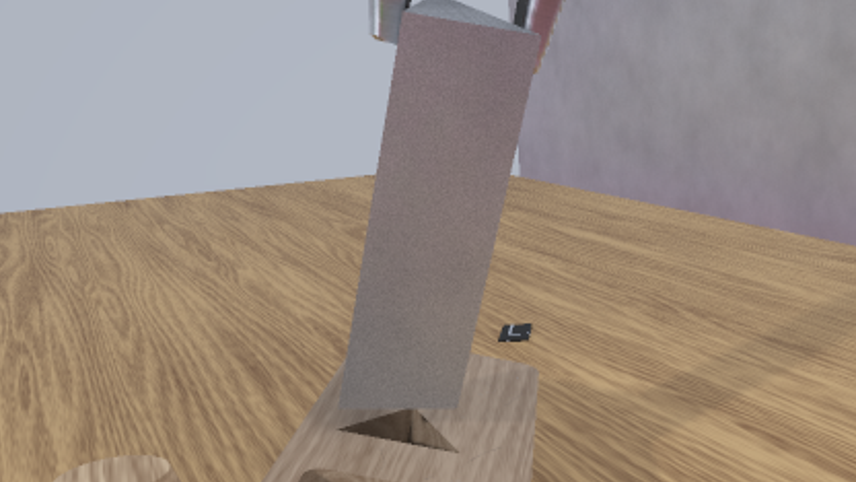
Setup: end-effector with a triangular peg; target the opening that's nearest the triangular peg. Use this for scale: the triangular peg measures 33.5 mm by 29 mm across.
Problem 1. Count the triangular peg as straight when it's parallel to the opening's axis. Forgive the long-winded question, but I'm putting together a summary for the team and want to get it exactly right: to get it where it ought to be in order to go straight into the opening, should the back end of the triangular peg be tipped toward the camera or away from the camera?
Away
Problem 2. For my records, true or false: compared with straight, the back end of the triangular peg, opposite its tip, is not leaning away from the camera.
True
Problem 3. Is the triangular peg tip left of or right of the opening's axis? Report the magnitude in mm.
5.7 mm left
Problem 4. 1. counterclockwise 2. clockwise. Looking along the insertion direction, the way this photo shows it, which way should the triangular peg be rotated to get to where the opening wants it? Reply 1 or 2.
2
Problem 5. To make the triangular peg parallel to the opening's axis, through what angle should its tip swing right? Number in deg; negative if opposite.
1
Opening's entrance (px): (404, 429)
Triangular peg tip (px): (389, 389)
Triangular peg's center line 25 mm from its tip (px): (404, 309)
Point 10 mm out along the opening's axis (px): (409, 396)
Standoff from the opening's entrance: 11.4 mm
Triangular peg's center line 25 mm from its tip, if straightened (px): (403, 303)
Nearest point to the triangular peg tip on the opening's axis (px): (410, 391)
